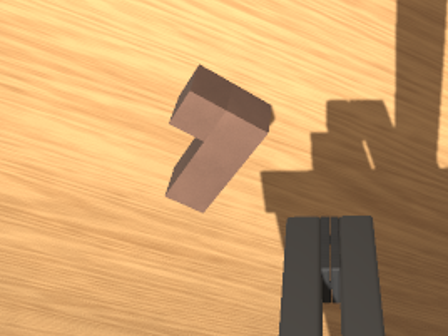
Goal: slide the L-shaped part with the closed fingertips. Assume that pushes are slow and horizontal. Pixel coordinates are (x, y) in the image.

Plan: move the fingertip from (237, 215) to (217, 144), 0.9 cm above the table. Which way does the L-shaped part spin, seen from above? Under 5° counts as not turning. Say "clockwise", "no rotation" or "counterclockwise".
clockwise
